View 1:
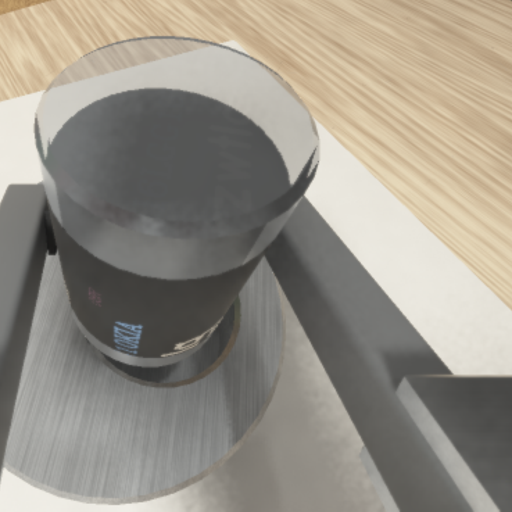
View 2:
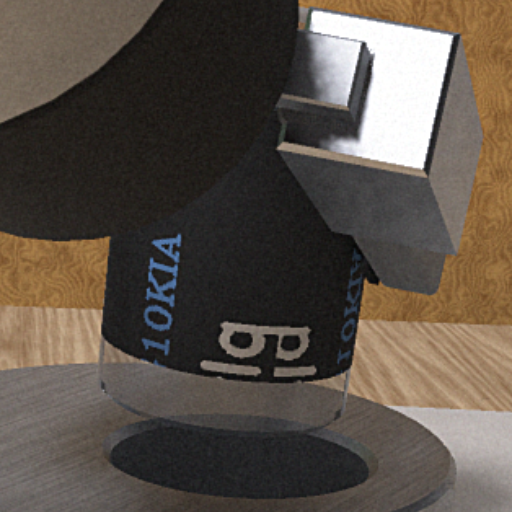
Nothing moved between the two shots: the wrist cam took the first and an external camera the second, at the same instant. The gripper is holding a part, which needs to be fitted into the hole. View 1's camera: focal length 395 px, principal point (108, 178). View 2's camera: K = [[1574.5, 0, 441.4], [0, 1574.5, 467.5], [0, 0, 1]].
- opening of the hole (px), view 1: (157, 298)
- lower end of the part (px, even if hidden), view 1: (144, 286)
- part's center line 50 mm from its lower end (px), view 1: (157, 211)
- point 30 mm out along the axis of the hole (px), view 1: (160, 263)
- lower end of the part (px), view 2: (221, 398)
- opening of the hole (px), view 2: (241, 453)
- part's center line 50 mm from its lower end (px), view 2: (248, 180)
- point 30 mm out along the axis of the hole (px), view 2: (249, 325)
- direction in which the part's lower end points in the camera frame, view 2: [-0.16, 0.93, 0.32]
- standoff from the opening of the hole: 1.22 cm
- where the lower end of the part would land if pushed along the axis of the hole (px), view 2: (218, 449)
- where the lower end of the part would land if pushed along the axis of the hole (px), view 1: (143, 299)

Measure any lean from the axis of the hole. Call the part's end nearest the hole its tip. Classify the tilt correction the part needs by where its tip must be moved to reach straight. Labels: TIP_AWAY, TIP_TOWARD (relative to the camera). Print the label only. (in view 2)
TIP_TOWARD

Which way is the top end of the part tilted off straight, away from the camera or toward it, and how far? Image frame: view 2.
Toward the camera, 2 degrees

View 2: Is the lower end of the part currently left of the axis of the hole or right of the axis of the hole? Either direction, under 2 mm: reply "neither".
left

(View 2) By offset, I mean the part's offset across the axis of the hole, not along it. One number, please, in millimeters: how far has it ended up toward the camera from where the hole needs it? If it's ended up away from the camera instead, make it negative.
-1.5 mm

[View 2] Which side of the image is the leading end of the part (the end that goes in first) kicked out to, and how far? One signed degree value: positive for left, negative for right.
3°

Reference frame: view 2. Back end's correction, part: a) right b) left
b
